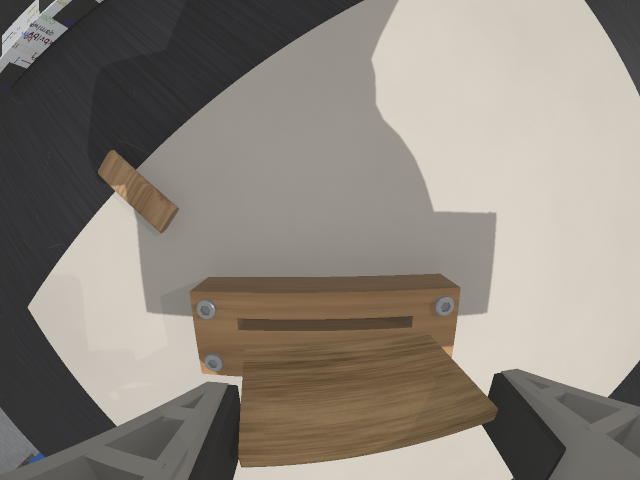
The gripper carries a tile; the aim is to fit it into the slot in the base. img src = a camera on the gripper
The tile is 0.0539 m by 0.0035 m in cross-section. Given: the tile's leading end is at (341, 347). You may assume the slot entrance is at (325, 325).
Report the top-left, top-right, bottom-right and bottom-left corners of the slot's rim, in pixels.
(237, 318), (412, 315), (412, 327), (238, 329)
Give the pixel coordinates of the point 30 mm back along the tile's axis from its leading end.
(373, 421)
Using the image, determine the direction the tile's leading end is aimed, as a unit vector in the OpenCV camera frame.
[-0.16, -0.23, 0.96]
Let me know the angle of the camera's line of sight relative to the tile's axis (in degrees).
36°
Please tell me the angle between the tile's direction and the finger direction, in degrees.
10°
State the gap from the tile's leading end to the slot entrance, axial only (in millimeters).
8 mm
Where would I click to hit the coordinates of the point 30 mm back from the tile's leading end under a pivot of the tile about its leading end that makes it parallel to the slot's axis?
(350, 414)
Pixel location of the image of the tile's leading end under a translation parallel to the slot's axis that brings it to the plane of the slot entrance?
(339, 335)
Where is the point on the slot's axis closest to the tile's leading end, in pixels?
(325, 336)
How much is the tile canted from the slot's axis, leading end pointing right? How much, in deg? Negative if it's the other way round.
-9
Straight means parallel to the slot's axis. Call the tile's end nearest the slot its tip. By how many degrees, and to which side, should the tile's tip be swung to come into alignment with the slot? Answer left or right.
9 degrees, right
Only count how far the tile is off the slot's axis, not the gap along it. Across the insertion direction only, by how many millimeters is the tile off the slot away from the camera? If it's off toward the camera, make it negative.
+4 mm
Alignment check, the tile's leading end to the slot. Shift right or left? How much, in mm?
left, 4 mm
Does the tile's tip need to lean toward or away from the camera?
It needs to lean away from the camera.
